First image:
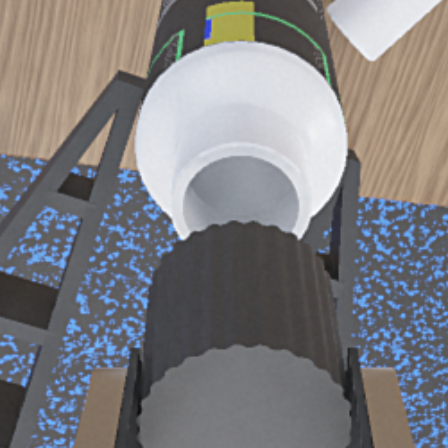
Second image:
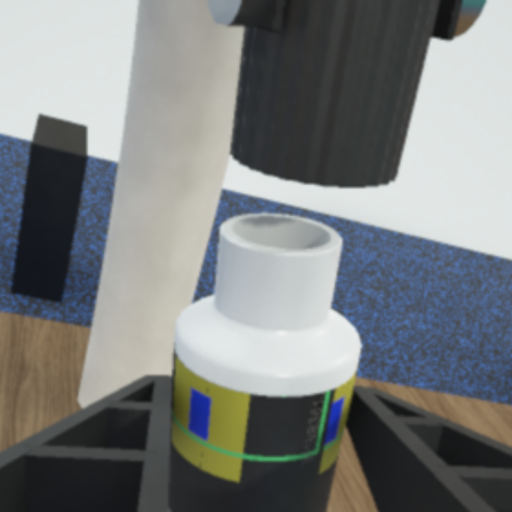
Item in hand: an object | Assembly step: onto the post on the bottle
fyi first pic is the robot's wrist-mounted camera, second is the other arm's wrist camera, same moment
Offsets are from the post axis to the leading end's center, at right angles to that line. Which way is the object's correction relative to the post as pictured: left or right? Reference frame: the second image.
Left
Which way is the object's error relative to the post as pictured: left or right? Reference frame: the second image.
Right
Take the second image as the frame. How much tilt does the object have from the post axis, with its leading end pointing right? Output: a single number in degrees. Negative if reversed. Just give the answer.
-2
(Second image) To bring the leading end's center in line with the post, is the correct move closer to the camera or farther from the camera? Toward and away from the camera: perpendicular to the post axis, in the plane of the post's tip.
farther
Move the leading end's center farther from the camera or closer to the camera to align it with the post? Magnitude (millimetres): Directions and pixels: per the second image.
farther, 5.7 mm
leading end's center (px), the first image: (240, 299)
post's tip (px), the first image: (240, 208)
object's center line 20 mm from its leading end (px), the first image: (244, 403)
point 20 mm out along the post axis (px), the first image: (240, 291)
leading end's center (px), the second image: (313, 163)
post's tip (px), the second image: (281, 231)
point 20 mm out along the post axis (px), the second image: (299, 91)
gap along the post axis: 11.9 mm
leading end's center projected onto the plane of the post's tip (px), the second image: (300, 246)
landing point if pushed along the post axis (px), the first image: (240, 249)
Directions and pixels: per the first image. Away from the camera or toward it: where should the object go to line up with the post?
Toward it
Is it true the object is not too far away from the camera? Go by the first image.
No
